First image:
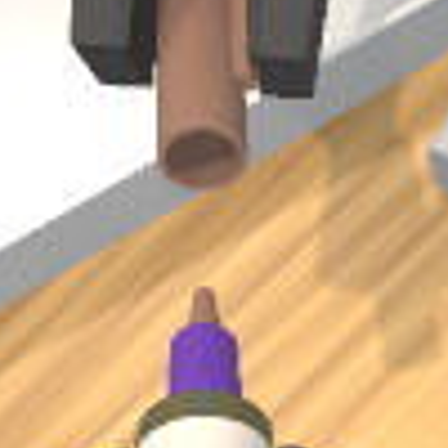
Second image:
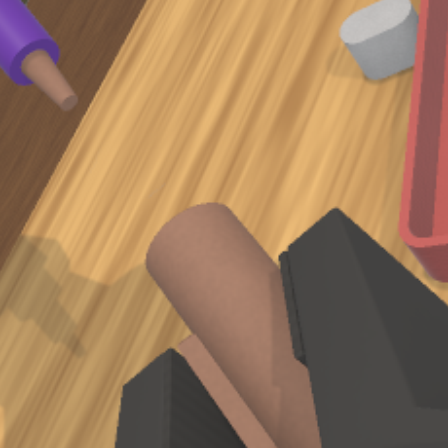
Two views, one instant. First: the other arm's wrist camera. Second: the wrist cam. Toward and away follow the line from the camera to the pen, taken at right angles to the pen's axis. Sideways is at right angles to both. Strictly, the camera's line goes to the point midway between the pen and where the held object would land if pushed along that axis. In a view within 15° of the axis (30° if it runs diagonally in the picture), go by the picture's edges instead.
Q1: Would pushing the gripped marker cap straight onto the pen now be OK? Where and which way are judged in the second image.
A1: Not yet. Swing the gripped marker cap's tail end 2 deg right and 8 deg to the far side, pivoting on its leading end. Then slide it straight on.
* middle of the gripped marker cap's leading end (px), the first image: [202, 159]
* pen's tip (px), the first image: [204, 295]
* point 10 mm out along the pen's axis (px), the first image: [204, 242]
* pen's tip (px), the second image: [69, 102]
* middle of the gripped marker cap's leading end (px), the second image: [189, 240]
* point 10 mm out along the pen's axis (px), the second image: [110, 150]
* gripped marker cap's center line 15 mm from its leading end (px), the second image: [257, 328]
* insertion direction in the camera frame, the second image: [-0.59, -0.65, 0.49]
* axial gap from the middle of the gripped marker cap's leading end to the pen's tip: 27 mm
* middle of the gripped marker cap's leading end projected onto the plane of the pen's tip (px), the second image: [69, 101]
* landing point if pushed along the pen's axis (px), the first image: [202, 294]
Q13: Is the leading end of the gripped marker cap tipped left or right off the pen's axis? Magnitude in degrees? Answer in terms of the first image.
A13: 1 deg right
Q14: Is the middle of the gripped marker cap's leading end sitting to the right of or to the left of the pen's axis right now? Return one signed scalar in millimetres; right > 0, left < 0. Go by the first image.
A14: 0
